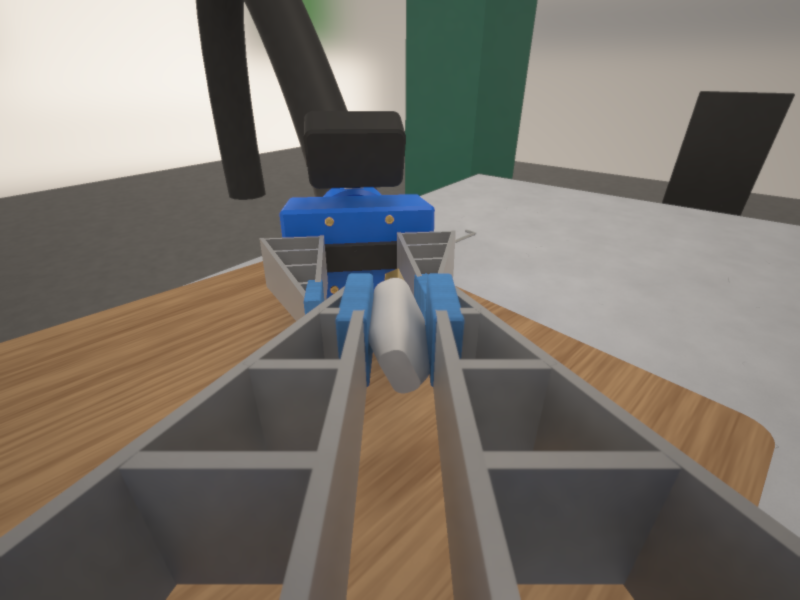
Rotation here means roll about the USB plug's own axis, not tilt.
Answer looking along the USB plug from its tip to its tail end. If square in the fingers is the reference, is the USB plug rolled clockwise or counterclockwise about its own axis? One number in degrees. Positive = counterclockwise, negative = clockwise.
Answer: -24

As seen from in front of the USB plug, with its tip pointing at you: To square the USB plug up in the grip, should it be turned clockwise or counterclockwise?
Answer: counterclockwise

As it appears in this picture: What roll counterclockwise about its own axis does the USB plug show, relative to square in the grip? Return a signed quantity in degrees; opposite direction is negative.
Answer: 24
